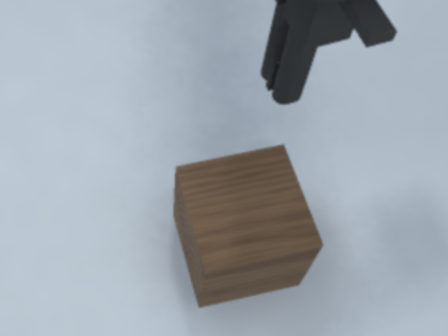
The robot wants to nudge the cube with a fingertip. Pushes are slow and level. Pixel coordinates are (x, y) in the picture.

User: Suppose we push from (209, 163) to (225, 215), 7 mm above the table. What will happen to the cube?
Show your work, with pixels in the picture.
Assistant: In the picture, it goes mostly down.
The center of mass is at (240, 228). Projected to the push's height, it's at (235, 244).
The push's line passes through the center of mass.
Pushing down, through the center of mass, slides it with almost no turn.
Answer: It slides along with almost no turn.
